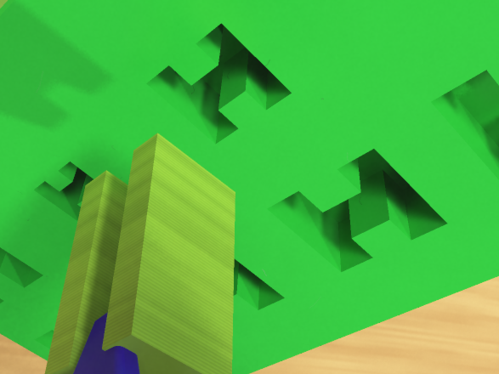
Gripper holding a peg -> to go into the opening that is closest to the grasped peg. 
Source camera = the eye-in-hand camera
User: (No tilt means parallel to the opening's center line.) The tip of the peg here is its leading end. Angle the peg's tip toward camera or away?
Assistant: away
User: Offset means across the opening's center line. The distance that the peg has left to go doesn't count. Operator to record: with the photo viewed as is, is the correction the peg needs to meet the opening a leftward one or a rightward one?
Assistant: Rightward
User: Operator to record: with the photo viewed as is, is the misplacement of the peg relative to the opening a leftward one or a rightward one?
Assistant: Leftward
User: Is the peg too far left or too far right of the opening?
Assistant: left
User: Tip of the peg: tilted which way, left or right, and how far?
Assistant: 3° to the left
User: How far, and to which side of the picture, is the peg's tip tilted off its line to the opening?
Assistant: 3° to the left
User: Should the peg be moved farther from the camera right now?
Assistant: No
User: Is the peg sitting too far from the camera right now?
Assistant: Yes
